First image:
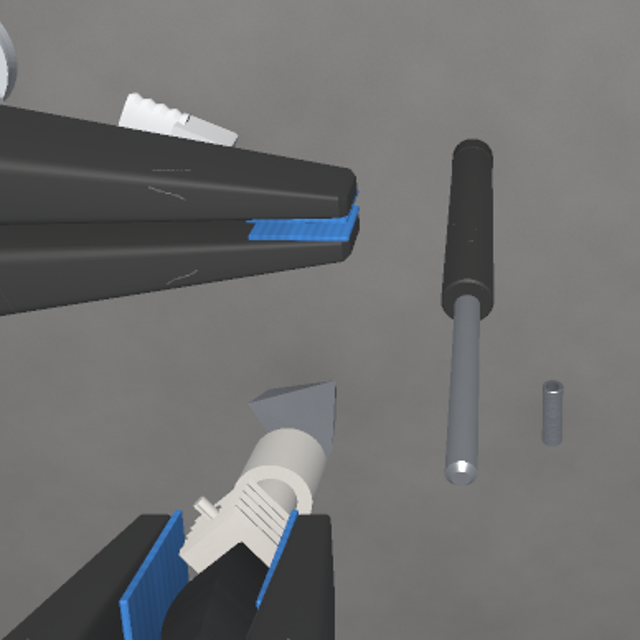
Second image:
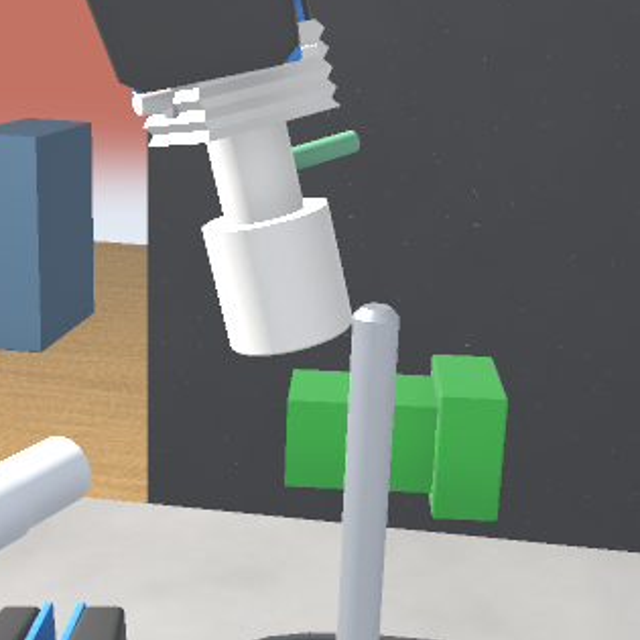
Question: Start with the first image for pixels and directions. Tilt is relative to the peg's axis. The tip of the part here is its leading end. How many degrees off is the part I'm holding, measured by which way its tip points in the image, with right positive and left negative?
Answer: 2°
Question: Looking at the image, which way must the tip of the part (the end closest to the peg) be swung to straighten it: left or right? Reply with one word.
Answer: left
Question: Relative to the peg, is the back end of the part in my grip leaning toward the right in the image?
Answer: No
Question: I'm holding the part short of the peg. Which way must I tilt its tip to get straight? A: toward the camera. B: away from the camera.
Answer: A
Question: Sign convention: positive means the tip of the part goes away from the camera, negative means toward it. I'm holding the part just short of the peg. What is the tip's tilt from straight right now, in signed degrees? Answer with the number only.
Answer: 14
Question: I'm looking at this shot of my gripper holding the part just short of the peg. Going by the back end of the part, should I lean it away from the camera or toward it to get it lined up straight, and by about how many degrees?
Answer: Away from the camera, 14°
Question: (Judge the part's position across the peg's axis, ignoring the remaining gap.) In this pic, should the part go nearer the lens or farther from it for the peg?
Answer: Farther
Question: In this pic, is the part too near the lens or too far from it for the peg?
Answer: Too near
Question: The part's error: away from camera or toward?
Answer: Toward the camera.
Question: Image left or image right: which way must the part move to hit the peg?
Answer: Image right
